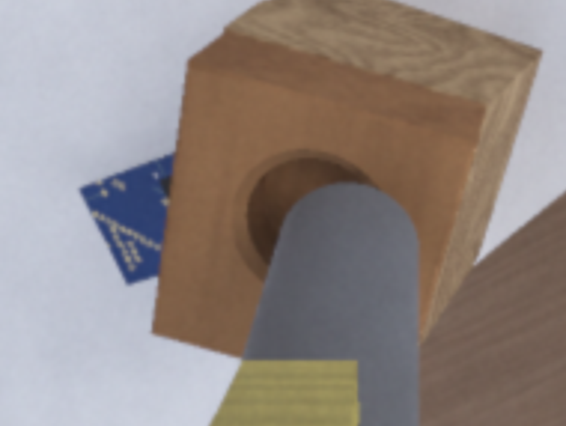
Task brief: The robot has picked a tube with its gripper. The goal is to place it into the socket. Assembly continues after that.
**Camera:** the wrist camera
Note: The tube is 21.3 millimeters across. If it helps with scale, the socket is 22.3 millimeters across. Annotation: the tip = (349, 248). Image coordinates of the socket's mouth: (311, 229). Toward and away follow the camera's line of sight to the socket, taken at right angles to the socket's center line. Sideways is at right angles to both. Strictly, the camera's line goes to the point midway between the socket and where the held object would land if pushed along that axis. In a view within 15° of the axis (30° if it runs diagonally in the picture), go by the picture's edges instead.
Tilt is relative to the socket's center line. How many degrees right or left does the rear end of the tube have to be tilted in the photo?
6.3° left.
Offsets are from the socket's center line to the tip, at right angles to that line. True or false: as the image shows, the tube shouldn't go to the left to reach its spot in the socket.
False
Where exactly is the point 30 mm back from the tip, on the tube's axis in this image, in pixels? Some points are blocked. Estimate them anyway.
(334, 346)
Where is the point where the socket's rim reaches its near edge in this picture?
(340, 171)
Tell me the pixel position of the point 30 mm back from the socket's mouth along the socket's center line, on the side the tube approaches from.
(263, 317)
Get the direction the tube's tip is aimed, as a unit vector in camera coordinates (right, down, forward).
[0.00, -0.50, 0.87]
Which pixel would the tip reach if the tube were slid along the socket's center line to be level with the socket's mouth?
(355, 234)
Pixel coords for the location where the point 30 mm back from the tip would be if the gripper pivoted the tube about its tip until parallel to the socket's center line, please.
(306, 344)
